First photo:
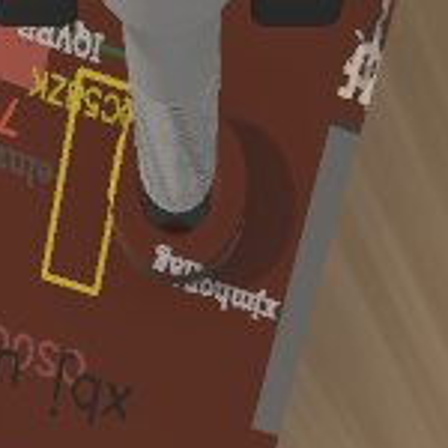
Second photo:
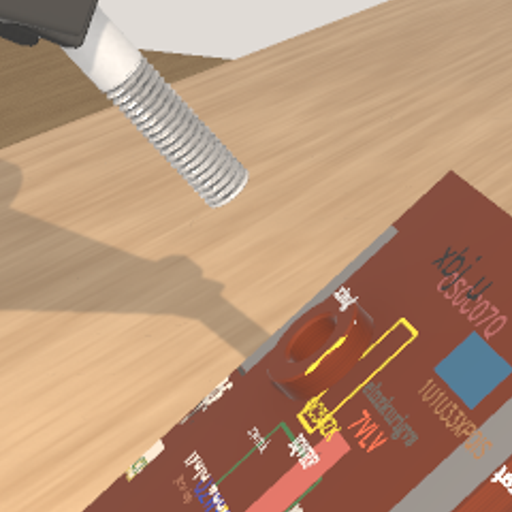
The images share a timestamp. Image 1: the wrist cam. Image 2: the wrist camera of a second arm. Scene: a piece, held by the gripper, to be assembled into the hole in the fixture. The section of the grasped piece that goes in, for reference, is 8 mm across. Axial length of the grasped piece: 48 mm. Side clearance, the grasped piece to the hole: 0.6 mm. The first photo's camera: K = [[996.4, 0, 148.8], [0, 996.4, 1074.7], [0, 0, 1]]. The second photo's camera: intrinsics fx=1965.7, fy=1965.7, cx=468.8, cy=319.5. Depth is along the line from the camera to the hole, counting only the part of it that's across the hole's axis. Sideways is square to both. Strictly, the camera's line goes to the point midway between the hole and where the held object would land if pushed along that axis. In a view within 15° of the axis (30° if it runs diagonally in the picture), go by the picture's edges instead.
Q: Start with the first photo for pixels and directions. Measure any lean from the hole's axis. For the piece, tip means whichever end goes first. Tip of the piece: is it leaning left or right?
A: Right.

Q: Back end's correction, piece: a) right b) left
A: a

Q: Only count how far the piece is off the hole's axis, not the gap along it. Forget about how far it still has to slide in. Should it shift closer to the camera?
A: No
